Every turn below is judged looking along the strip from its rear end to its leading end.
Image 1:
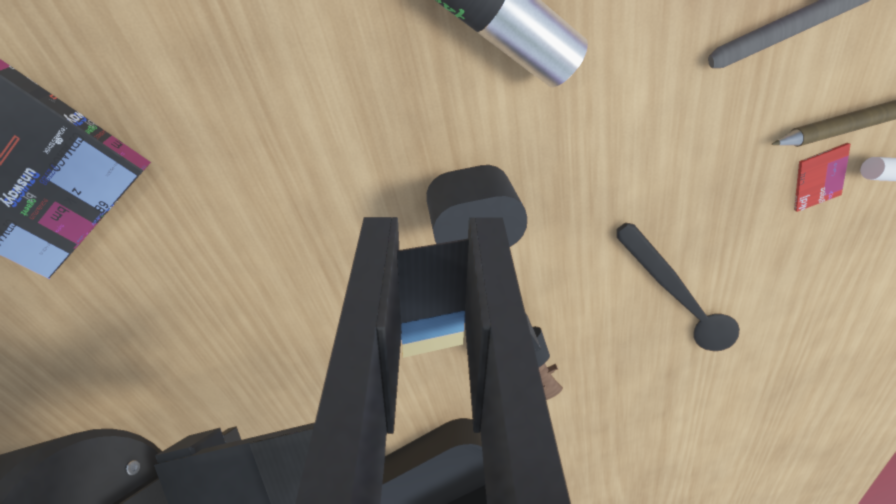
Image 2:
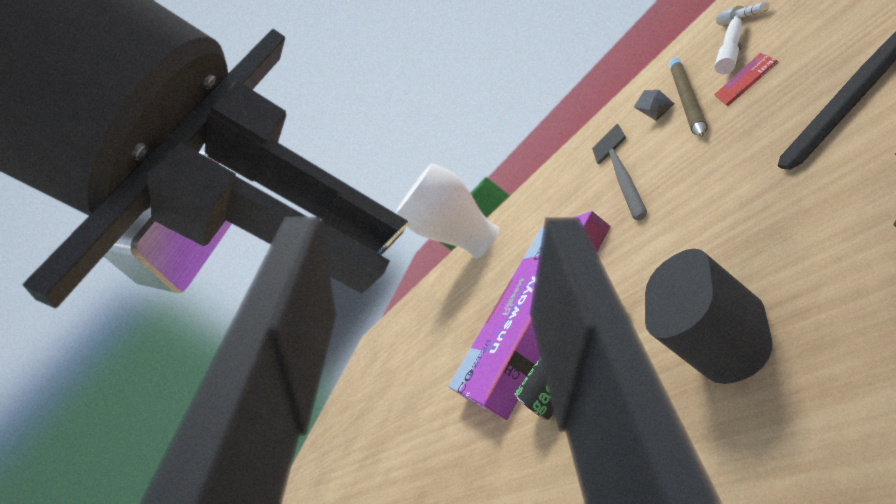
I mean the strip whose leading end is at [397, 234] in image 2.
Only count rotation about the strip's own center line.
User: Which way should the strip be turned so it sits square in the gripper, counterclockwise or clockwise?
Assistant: Clockwise
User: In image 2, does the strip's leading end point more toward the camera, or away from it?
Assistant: Toward
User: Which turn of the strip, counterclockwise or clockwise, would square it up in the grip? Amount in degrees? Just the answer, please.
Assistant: Clockwise, 16°
